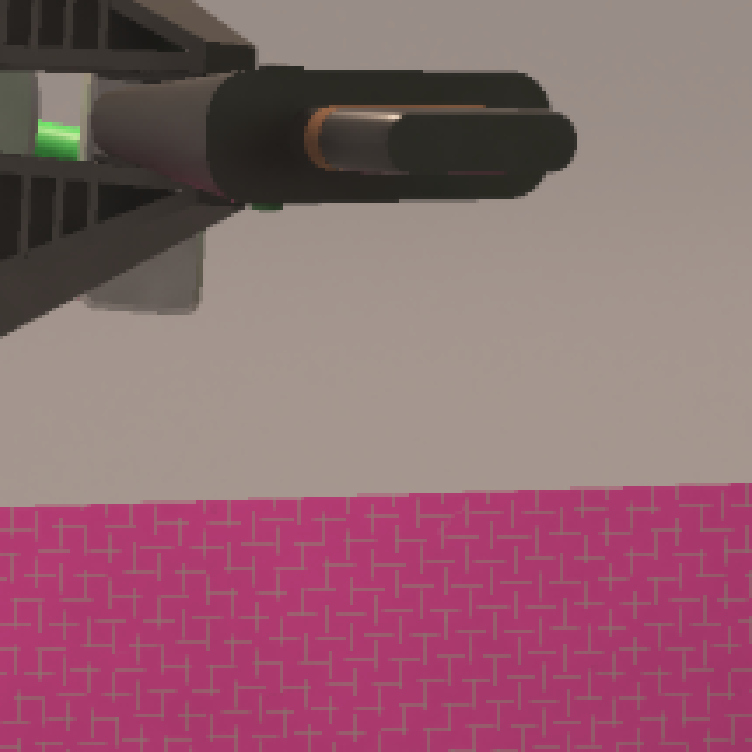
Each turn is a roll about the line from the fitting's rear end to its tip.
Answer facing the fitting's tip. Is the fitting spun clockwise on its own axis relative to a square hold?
no

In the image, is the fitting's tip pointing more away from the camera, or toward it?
toward
